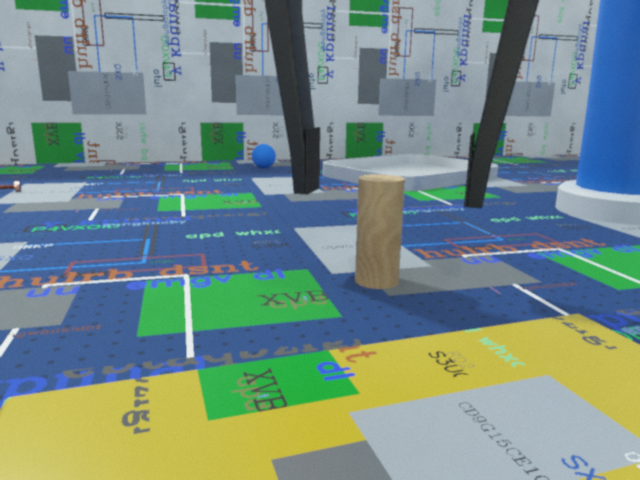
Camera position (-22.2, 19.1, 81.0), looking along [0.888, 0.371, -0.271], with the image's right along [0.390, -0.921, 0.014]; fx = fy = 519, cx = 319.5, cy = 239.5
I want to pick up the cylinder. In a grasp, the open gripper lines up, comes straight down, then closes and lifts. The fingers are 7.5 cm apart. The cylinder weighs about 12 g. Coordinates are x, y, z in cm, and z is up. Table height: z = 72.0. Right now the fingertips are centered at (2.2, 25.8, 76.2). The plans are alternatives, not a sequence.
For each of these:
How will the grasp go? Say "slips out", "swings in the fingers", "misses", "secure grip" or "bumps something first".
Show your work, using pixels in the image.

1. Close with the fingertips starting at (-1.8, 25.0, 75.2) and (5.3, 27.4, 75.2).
Open fingertips: (378, 237) and (373, 201)
Their height above the table: 3.2 cm
Way in: clear.
The fingers overlap it by 2.0 cm from their tips.
Width at the pads: 2.1 cm
Once gripped, the pads press on it head-on.
Weight: about 12 g
Center of mass: (379, 230), 0.3 cm horizontally from the middle of where it's gripped
The pads can hold that.
Answer: secure grip

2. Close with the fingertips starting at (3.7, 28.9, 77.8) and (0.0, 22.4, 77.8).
Open fingertips: (339, 156) and (452, 175)
Their height above the table: 5.8 cm
Way in: clear.
Between the pads: nothing. They close 0.6 cm short of it.
Answer: misses

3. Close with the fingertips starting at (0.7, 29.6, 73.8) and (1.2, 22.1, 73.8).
Open fingertips: (303, 242) and (456, 258)
Their height above the table: 1.8 cm
Way in: clear.
The fingers overlap it by 3.4 cm from their tips.
Width at the pads: 2.1 cm
Once gripped, the pads press on it head-on.
Weight: about 12 g
Center of mass: (379, 230), 0.6 cm horizontally from the middle of where it's gripped
The pads can hold that.
Answer: secure grip
